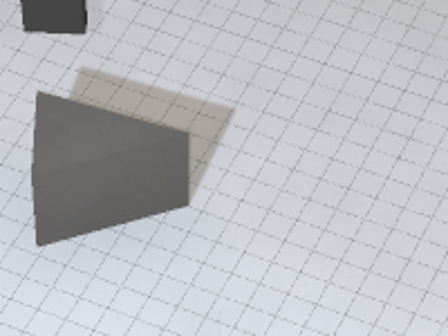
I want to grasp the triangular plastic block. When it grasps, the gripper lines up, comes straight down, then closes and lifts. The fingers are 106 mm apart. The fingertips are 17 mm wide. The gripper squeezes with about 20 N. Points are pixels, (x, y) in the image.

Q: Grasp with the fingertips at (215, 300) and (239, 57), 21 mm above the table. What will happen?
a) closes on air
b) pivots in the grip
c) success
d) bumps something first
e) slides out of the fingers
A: a
